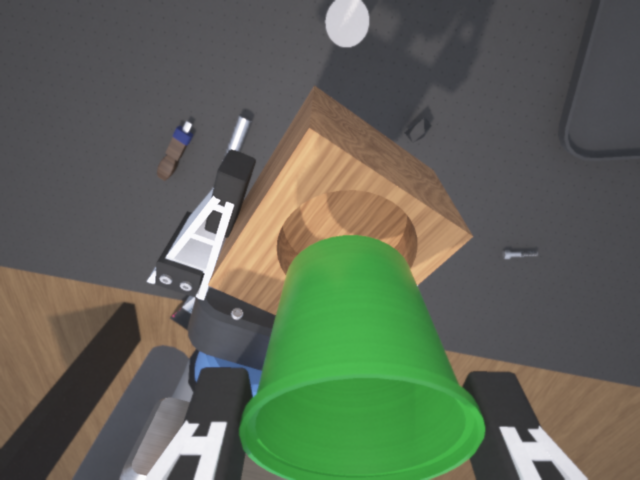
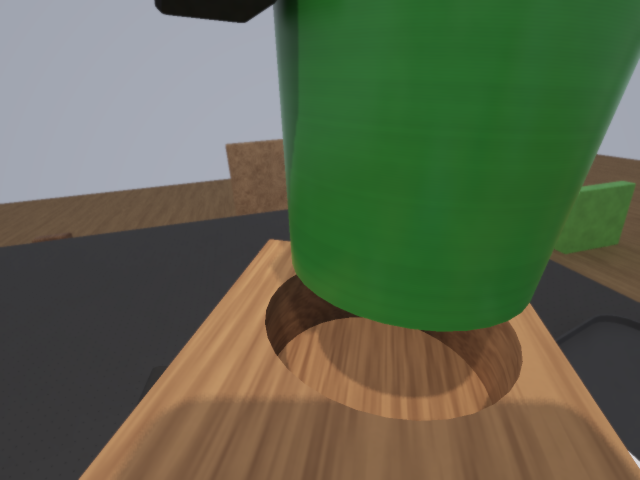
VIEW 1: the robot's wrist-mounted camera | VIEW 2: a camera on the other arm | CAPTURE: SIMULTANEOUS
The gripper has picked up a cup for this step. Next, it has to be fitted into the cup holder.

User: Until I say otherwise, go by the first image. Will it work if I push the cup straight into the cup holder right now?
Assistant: Yes. It's lined up and straight, so push it straight in.
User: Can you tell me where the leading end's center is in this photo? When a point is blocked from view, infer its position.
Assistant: (348, 286)
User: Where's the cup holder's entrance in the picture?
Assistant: (346, 252)
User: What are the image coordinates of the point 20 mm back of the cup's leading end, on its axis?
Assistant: (352, 347)
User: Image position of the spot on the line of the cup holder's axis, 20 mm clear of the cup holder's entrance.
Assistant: (350, 301)
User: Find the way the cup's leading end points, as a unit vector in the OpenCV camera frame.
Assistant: [0.01, -0.59, 0.81]
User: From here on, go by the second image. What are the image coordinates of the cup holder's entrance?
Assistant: (386, 314)
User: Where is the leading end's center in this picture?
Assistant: (404, 258)
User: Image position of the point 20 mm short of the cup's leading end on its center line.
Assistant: (425, 121)
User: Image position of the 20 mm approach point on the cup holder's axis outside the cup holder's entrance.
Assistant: (402, 203)
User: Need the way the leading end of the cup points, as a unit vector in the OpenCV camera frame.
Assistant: [-0.04, 0.91, 0.41]
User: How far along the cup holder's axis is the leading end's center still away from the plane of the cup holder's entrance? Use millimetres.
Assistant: 11.9 mm
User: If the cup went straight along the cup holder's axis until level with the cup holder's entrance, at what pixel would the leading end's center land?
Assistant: (394, 322)
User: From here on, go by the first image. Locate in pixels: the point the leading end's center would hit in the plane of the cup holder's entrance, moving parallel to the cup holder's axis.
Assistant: (345, 258)
